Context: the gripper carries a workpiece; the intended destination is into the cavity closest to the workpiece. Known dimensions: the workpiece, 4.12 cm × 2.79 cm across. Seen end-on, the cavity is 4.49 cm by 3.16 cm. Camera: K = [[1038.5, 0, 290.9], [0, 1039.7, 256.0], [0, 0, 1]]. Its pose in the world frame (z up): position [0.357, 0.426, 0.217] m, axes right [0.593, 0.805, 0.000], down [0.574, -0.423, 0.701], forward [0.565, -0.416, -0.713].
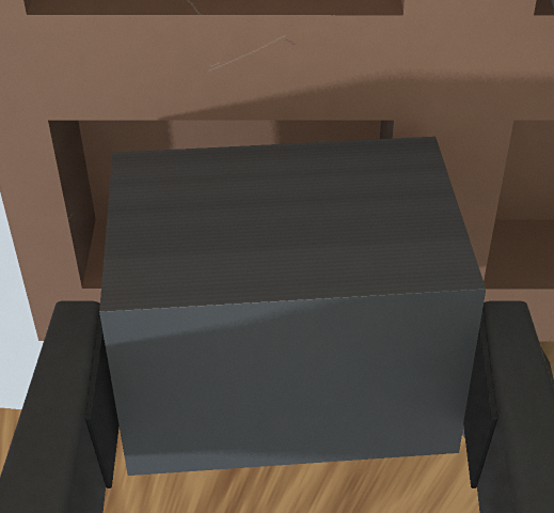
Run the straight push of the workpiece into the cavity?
No. Swing the workpiece's tail end 5 deg left and 4 deg away from the camera, pivoting on its leading end. Shift the workpiece 7 mm left and 2 mm away from the camera. Then push it straight in.
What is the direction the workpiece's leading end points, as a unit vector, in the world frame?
[0.00, -0.10, -0.99]
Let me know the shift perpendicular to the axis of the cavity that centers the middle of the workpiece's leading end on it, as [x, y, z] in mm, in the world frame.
[-3.3, -6.5, 0.0]
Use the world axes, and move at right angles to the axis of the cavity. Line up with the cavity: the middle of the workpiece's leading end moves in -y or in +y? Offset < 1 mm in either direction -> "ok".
-y
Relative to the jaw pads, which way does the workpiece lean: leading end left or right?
left
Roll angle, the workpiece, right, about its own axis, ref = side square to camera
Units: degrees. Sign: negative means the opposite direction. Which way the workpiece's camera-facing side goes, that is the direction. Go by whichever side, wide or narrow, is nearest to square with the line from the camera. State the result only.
4
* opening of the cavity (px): (226, 210)
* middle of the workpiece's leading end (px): (276, 229)
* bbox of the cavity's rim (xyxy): [47, 120, 394, 288]
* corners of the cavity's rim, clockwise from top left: (47, 120), (394, 120), (379, 288), (82, 288)
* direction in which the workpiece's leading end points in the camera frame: [-0.08, -0.65, 0.75]
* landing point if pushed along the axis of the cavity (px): (277, 204)
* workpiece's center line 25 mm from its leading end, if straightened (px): (274, 372)
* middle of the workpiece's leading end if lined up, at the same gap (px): (224, 235)
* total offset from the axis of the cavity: 7 mm
